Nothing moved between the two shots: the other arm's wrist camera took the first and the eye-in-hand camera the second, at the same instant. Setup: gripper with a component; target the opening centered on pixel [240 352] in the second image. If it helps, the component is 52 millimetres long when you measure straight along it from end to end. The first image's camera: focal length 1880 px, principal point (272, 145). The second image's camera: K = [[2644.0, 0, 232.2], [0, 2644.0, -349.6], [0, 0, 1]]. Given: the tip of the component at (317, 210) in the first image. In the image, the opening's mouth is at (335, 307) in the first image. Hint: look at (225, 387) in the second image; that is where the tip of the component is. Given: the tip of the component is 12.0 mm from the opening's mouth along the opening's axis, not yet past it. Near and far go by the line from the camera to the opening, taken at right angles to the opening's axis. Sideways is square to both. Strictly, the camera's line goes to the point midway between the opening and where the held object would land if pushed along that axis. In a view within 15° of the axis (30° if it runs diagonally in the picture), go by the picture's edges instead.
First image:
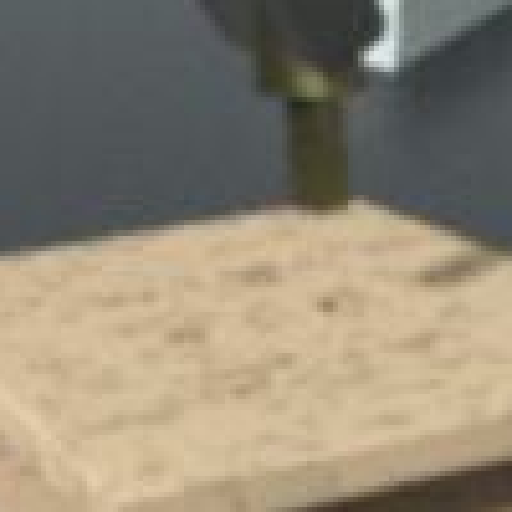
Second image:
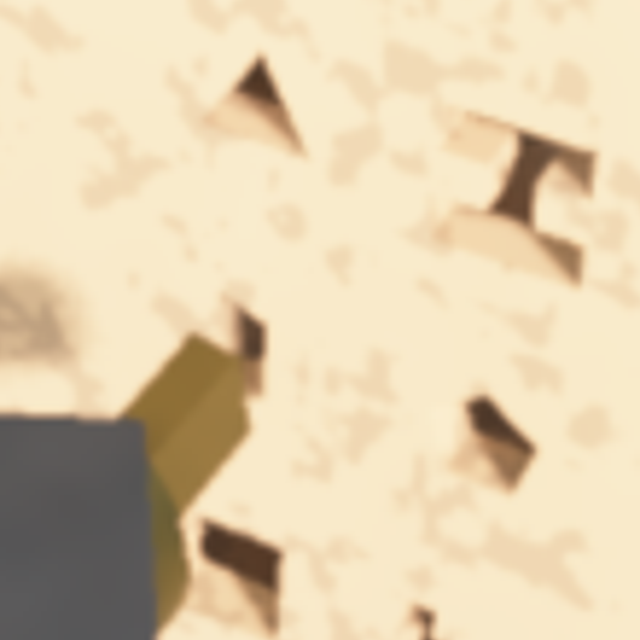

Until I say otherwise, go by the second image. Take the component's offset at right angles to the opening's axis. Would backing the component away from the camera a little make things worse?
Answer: No
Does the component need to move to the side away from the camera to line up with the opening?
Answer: Yes
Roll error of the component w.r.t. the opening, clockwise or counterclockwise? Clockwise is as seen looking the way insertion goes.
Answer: Counterclockwise
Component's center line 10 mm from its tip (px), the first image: (310, 104)
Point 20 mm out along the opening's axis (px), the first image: (320, 109)
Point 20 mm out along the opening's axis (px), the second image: (62, 566)
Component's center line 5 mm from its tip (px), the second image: (175, 446)
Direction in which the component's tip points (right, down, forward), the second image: [0.50, -0.38, 0.78]
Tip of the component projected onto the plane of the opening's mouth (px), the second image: (324, 266)
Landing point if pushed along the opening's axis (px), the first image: (326, 333)
